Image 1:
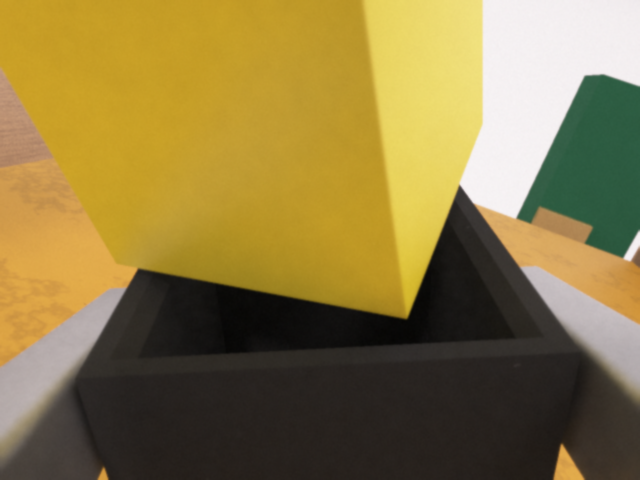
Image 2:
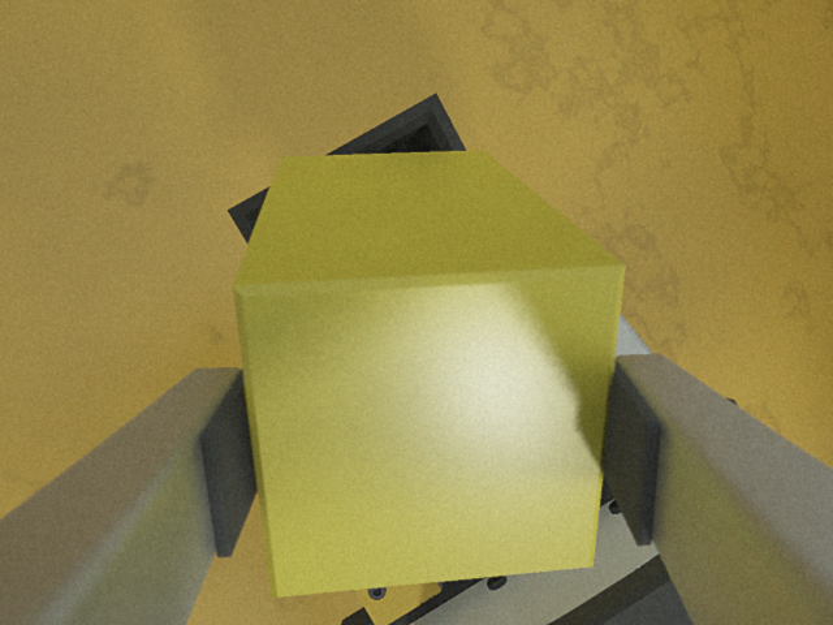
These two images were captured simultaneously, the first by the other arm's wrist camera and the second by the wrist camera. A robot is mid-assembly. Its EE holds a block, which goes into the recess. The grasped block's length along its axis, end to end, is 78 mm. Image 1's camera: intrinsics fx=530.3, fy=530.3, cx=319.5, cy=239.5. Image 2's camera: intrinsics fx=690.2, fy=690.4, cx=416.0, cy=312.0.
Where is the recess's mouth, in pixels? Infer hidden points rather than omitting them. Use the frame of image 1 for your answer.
(321, 247)
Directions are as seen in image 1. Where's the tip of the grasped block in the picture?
(312, 194)
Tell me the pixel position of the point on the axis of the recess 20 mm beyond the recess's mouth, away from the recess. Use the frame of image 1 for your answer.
(314, 116)
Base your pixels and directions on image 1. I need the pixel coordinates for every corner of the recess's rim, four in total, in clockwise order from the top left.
(201, 199), (435, 187), (520, 327), (132, 347)
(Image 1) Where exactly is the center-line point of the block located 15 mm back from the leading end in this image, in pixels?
(289, 101)
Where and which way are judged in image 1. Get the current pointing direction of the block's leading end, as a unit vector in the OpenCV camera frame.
[0.19, 0.76, 0.62]
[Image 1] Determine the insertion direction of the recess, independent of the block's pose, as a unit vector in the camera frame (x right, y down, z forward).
[0.05, 0.89, 0.45]
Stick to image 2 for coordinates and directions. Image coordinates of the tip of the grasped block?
(386, 249)
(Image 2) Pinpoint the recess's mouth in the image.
(391, 255)
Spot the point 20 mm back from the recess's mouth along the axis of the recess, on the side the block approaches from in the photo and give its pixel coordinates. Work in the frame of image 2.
(403, 260)
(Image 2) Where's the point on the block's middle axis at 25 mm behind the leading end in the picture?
(396, 289)
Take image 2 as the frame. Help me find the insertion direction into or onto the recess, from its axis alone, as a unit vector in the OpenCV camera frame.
[-0.15, -0.13, 0.98]
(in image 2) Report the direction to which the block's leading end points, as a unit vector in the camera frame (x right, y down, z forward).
[-0.11, -0.38, 0.92]
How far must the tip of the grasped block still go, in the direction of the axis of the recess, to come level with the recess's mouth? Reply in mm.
7.7 mm
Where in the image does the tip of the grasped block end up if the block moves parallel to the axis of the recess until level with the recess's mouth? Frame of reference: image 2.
(382, 247)
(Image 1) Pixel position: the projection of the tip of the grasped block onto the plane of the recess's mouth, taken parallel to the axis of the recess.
(315, 240)
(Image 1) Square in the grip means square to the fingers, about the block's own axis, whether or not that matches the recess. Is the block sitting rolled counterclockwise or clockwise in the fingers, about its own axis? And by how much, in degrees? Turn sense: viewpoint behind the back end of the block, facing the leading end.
1° clockwise
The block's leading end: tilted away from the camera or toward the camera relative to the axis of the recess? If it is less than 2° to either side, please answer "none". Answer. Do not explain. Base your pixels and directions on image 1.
Away
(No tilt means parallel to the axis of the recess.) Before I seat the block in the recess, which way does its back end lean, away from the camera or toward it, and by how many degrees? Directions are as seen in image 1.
Toward the camera, by 12 degrees.
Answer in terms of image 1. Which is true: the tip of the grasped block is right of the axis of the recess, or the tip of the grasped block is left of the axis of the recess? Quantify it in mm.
0.9 mm left
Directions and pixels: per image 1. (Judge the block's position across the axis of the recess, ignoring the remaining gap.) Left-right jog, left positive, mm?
-0.9 mm
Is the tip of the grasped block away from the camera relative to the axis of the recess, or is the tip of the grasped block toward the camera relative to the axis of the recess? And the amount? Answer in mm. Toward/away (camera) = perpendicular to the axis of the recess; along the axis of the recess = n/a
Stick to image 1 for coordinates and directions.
2.6 mm away
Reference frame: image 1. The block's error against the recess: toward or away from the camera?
Away
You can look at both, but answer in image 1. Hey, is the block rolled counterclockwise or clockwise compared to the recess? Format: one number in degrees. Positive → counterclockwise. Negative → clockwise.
-27
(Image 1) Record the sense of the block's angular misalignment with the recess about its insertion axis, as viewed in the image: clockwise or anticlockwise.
clockwise
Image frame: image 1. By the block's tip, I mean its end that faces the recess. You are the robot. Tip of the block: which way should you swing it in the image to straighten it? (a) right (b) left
b
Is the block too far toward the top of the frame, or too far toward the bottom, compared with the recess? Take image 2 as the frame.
Too far toward the top
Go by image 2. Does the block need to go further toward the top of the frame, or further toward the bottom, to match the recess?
Further toward the bottom
